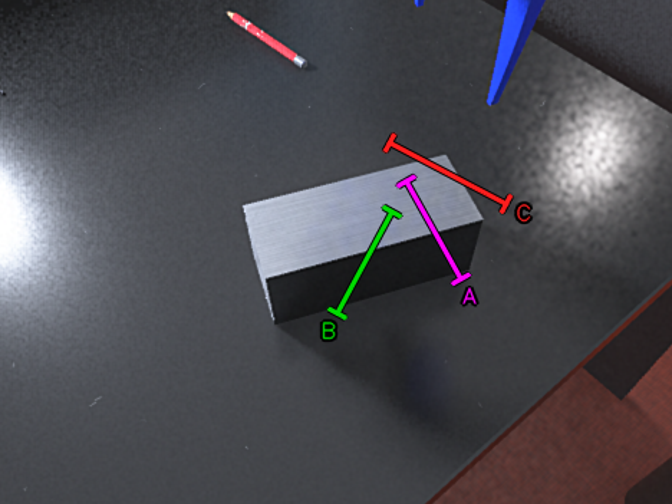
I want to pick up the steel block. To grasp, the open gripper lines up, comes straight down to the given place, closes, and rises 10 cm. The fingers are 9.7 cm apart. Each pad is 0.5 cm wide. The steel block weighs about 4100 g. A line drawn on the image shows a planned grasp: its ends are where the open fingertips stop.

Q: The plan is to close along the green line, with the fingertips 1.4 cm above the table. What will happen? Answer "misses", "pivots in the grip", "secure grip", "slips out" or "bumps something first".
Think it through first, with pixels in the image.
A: Open fingertips: [337, 313] and [392, 211]
Way in: a finger hits the steel block at [399, 169].
Answer: bumps something first
